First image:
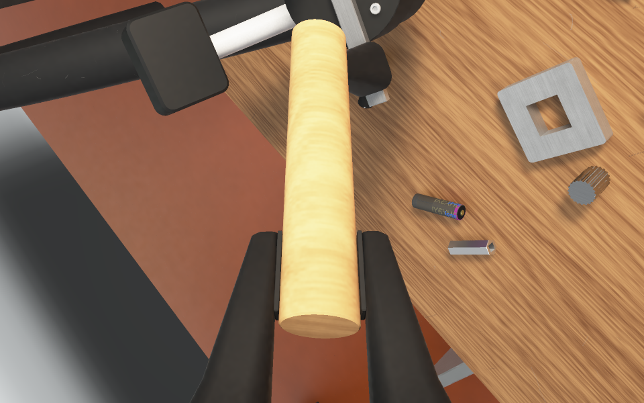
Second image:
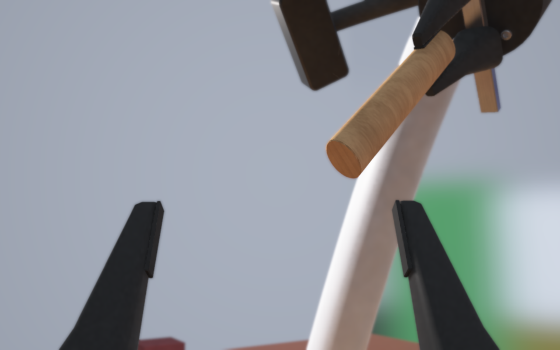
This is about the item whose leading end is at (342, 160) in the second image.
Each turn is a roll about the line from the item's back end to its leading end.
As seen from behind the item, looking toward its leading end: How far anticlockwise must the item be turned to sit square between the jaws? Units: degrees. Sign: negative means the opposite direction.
15.0
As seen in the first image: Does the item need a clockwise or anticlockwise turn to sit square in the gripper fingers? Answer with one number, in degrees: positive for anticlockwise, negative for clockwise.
15.0
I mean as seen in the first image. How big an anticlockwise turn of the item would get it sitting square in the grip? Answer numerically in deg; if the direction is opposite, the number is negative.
15.0
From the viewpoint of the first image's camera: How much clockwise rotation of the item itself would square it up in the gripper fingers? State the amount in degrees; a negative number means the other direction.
-15.0
